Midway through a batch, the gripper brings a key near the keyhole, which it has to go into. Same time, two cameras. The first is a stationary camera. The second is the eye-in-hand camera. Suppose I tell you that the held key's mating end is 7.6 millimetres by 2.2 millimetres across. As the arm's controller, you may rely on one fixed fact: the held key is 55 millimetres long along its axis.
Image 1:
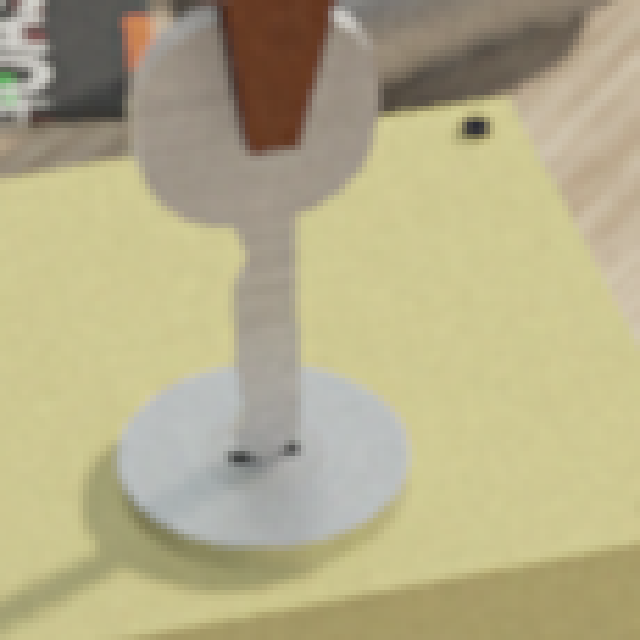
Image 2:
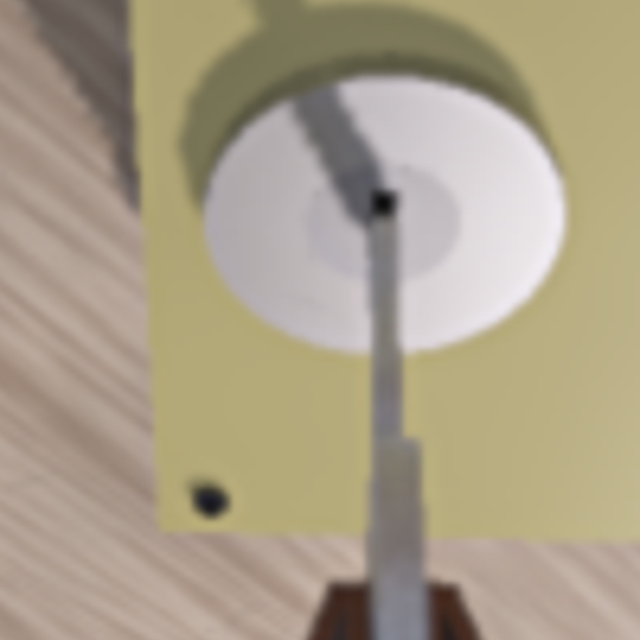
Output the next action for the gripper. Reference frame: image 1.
It's lined up and straight, so slide it straight in.
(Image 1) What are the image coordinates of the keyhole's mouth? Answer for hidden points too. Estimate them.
(264, 453)
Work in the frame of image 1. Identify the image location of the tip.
(265, 451)
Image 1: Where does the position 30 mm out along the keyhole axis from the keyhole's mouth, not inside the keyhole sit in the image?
(256, 221)
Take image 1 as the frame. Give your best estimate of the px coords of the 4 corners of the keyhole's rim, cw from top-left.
(225, 452), (297, 439), (303, 453), (231, 466)
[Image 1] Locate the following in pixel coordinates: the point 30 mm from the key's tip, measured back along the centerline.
(257, 219)
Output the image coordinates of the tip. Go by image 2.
(383, 227)
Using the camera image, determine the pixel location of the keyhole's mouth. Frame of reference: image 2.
(383, 225)
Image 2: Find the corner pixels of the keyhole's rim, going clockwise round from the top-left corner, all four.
(371, 189), (400, 190), (394, 259), (367, 259)
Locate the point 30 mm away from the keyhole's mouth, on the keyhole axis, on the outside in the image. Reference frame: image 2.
(387, 482)
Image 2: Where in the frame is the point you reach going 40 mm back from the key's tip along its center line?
(391, 583)
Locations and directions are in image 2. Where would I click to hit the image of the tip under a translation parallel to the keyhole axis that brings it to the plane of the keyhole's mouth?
(383, 226)
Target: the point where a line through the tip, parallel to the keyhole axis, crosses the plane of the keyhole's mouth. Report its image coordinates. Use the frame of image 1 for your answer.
(265, 452)
